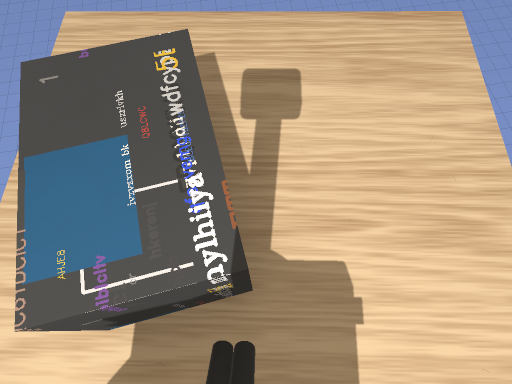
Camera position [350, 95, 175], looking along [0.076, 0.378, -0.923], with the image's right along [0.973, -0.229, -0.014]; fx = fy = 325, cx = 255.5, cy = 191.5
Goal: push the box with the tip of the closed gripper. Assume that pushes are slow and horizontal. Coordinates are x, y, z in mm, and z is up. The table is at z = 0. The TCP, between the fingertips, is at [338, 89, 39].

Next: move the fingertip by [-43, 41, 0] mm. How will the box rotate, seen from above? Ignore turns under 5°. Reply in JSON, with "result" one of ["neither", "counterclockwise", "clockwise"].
{"result": "clockwise"}
